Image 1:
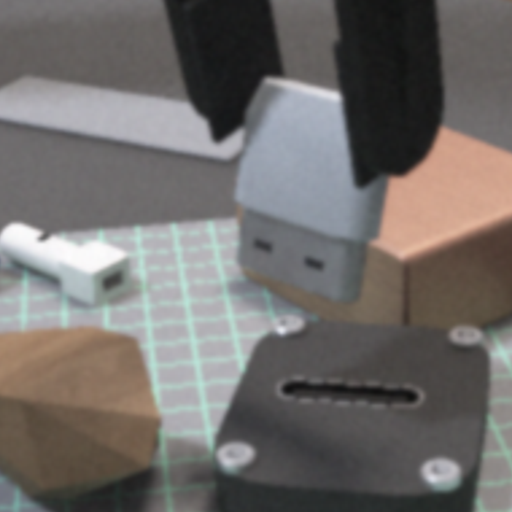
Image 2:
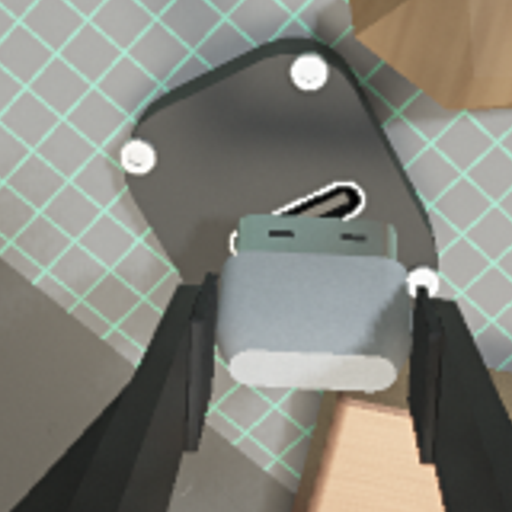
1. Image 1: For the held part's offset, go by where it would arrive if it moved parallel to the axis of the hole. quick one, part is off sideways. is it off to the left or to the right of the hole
to the left
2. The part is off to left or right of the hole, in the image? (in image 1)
Left
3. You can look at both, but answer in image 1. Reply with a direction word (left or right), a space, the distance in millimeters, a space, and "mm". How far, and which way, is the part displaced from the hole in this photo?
left 9 mm
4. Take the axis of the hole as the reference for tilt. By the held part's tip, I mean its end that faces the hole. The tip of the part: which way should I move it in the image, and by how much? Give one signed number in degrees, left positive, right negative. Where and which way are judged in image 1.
-10.1°
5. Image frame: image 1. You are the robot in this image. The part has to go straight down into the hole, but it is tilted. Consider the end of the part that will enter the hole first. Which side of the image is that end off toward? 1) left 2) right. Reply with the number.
1
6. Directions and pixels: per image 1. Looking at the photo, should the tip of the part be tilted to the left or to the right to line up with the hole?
To the right.
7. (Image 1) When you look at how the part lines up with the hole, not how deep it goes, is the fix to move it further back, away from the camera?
Yes
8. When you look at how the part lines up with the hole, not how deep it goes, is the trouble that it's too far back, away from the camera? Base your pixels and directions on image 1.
No
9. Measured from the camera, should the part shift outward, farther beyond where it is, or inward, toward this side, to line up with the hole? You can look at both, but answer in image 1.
Outward
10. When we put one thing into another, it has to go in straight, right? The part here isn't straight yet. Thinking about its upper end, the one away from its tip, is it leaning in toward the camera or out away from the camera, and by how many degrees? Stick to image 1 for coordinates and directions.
Out away from the camera, 12.5 degrees.
